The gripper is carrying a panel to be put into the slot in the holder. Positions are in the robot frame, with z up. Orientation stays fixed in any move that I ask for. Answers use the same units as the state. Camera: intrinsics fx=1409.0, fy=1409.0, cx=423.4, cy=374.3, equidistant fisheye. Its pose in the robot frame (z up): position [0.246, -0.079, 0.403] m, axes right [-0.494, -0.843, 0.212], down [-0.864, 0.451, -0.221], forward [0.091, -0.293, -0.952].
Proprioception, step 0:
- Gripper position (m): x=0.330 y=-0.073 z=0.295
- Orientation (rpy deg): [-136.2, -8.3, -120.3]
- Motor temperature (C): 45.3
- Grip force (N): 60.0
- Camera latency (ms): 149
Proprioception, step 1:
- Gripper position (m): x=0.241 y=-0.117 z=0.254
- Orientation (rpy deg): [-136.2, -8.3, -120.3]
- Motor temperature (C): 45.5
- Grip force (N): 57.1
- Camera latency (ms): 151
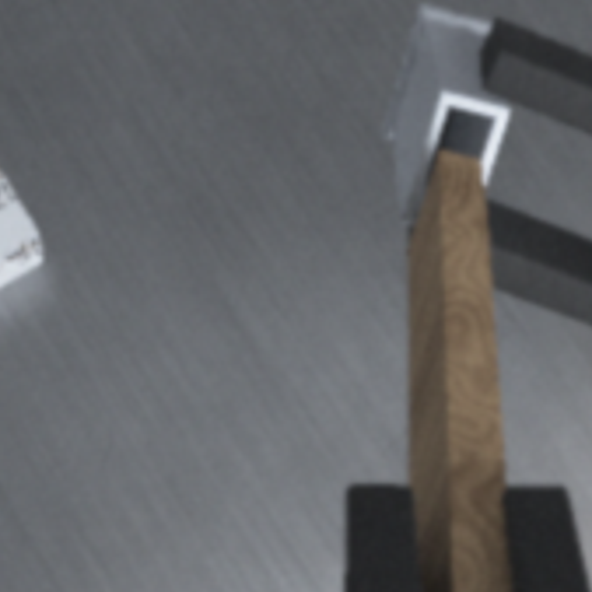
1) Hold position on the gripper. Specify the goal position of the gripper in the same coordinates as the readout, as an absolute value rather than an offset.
x=0.241 y=-0.117 z=0.254

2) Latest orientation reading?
[-136.2, -8.3, -120.3]

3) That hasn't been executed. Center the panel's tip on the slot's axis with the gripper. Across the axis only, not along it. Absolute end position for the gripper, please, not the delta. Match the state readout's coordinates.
x=0.243 y=-0.119 z=0.257
